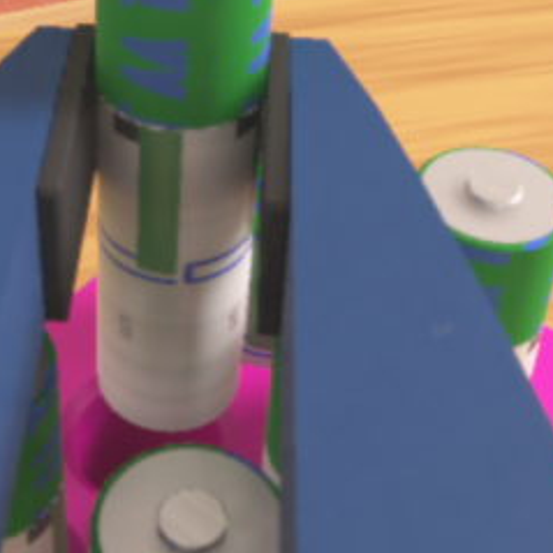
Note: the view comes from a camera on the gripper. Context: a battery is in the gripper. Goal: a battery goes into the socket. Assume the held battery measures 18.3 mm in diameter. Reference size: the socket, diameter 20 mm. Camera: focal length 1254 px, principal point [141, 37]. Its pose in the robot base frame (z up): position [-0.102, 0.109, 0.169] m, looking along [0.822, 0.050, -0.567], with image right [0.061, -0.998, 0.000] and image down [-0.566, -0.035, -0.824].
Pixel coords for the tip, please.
[168, 374]
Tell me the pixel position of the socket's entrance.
[147, 431]
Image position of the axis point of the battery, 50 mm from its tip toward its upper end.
[181, 60]
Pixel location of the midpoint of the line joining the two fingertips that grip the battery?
[181, 89]
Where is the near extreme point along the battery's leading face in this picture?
[168, 433]
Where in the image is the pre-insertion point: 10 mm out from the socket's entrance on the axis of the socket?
[147, 380]
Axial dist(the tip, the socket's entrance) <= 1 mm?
No
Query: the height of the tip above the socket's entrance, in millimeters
9.3 mm
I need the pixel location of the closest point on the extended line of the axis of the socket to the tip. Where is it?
[147, 384]
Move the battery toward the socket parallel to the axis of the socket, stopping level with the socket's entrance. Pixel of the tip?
[167, 421]
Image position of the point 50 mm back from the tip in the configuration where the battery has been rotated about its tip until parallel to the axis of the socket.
[174, 60]
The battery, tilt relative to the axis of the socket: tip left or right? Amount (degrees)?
Left, 1°
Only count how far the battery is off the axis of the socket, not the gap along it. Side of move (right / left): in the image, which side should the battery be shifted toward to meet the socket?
Left
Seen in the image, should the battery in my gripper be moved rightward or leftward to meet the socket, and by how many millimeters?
Leftward, 2.6 mm
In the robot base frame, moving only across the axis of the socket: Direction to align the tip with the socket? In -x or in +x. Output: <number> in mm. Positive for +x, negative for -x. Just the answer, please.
-1.7
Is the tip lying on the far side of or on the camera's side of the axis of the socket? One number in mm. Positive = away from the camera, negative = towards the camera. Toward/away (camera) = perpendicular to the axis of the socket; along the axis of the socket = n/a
1.6
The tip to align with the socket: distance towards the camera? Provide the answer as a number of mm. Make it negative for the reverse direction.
1.6
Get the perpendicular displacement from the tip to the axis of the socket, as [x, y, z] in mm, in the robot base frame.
[-1.7, 2.6, 0.0]
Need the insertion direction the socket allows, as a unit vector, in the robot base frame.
[0.00, 0.00, -1.00]
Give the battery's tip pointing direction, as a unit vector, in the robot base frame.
[0.00, 0.02, -1.00]
